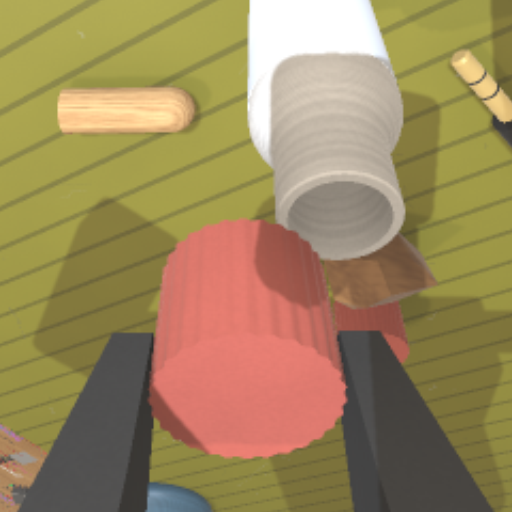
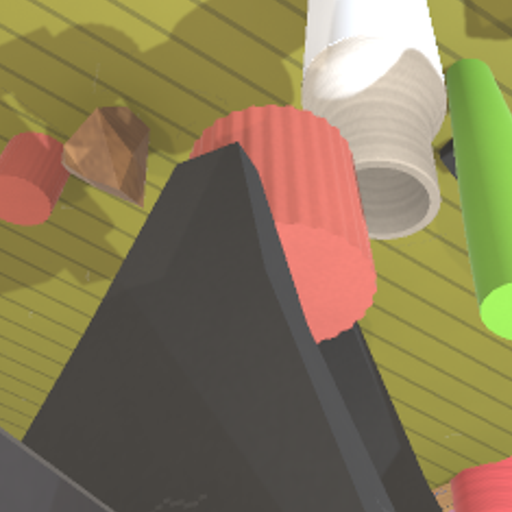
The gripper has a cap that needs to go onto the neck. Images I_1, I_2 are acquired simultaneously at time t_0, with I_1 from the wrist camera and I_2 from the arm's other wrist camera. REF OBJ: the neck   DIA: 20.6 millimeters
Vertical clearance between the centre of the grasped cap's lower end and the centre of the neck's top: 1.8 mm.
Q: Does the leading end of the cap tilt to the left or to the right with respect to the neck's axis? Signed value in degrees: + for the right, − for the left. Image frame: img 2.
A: -7.0
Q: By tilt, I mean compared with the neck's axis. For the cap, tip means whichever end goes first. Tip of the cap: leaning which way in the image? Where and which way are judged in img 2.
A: Left
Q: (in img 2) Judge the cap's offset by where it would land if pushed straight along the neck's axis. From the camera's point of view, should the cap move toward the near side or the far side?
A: Toward the far side.
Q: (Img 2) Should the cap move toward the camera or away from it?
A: away
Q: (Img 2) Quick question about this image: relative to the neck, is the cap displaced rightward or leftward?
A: It's displaced leftward.
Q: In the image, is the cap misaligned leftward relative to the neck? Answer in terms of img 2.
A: Yes
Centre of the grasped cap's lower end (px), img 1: [243, 281]
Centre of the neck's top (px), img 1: [339, 219]
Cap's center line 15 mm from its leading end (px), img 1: [245, 355]
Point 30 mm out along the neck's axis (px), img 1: [367, 404]
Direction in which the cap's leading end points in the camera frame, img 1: [0.00, -0.50, 0.87]
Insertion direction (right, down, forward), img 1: [0.04, -0.59, 0.80]
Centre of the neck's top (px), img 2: [380, 201]
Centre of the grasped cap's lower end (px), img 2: [270, 168]
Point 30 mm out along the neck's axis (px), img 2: [392, 382]
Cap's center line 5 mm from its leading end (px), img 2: [271, 191]
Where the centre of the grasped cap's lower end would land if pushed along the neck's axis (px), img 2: [271, 160]
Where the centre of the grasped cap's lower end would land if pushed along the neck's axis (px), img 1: [243, 272]
